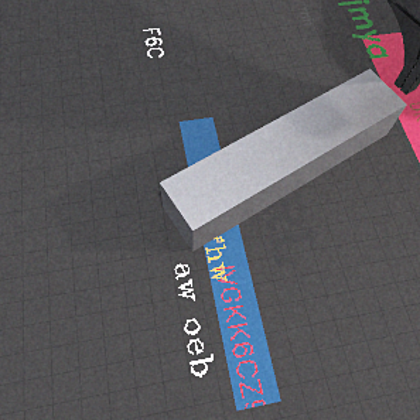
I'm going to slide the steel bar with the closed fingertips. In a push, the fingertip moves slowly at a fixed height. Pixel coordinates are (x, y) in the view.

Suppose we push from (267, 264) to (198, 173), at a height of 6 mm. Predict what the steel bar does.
It slides, and turns clockwise by about 30° (seen from above).
